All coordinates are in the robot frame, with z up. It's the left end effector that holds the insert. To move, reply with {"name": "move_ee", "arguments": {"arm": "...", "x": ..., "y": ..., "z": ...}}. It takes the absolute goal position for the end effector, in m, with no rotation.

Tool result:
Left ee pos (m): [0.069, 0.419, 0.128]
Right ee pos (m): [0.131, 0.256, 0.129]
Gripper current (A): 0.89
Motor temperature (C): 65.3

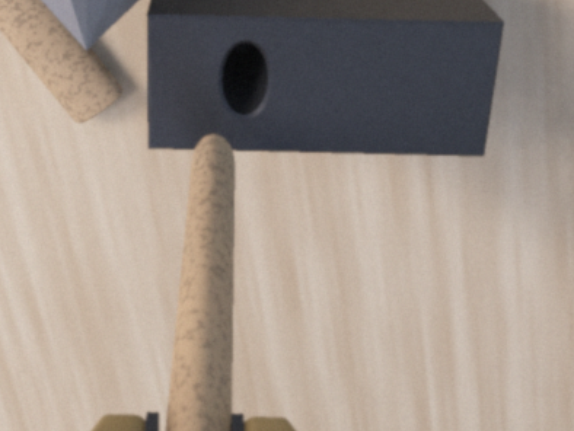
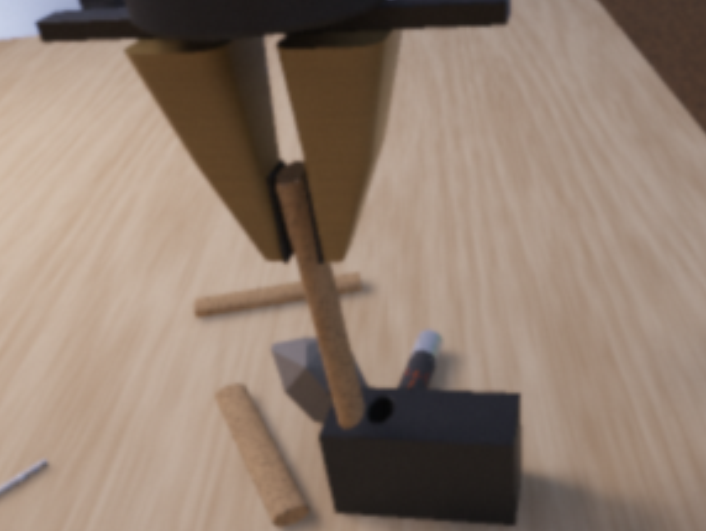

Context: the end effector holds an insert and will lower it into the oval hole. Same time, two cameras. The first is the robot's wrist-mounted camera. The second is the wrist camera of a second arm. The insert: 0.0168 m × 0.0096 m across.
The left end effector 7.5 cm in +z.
{"name": "move_ee", "arguments": {"arm": "left", "x": 0.069, "y": 0.419, "z": 0.203}}
